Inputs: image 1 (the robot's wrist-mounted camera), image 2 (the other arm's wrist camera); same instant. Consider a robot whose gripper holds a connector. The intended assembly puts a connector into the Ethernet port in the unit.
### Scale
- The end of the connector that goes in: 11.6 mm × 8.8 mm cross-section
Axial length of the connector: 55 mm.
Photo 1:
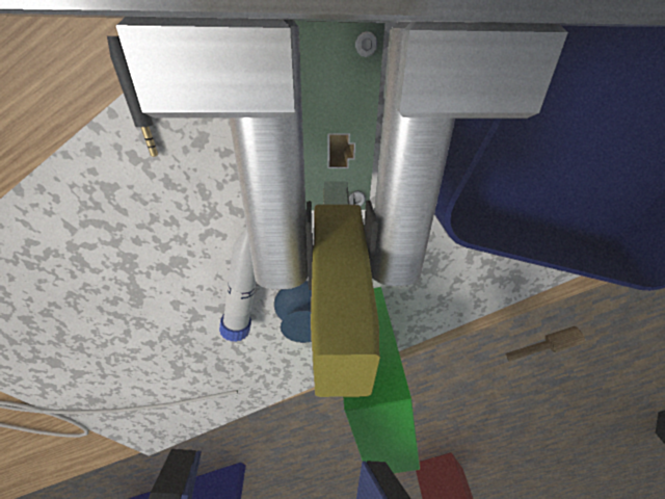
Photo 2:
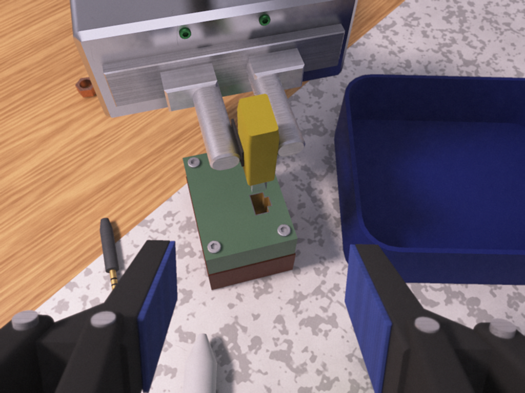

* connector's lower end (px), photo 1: (335, 197)
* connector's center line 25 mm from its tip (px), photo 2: (256, 154)
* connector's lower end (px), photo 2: (256, 180)
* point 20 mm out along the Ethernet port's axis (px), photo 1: (343, 171)
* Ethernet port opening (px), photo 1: (338, 151)
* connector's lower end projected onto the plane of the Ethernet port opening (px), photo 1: (330, 163)
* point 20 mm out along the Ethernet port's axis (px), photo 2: (259, 182)
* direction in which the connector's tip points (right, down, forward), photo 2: [-0.03, 0.38, 0.93]
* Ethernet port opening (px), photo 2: (259, 203)

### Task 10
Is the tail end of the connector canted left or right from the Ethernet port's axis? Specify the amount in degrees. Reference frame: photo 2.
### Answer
1° right

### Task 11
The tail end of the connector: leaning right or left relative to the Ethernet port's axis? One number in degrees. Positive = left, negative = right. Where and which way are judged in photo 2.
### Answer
-1

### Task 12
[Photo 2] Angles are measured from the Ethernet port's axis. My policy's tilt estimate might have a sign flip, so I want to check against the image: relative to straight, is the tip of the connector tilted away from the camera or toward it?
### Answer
The tip is tilted away from the camera.

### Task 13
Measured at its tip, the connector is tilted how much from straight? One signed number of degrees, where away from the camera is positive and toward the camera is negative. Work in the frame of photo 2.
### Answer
+8°
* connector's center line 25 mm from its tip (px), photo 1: (338, 256)

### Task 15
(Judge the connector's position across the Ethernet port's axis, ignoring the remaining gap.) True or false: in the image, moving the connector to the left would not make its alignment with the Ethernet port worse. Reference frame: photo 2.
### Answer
False
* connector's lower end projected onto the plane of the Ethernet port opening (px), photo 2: (255, 212)

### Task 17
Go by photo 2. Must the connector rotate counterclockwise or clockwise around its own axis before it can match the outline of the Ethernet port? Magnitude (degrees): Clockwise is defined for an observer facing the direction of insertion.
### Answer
0°

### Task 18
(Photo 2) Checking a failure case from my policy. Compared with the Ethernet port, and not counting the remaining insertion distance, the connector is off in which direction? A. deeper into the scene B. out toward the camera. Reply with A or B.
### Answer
B

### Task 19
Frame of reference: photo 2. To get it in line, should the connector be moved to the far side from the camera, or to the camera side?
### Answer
To the far side from the camera, 5 mm.
